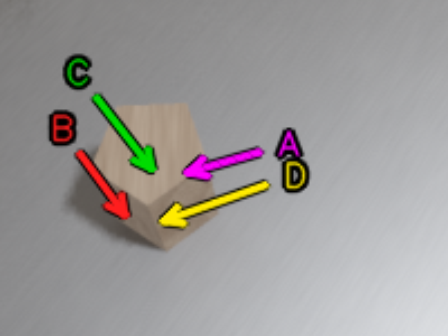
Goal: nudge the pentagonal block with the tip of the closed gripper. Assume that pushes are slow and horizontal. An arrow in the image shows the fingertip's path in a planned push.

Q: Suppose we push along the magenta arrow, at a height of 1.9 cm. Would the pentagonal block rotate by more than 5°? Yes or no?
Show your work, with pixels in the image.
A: The push goes from (258, 152) to (188, 172).
In the image, it goes mostly left.
The center of mass is at (159, 175). Projected to the push's height, it's at (161, 179).
The push's line passes through the center of mass.
Pushing left, through the center of mass, slides it with almost no turn.
Answer: No
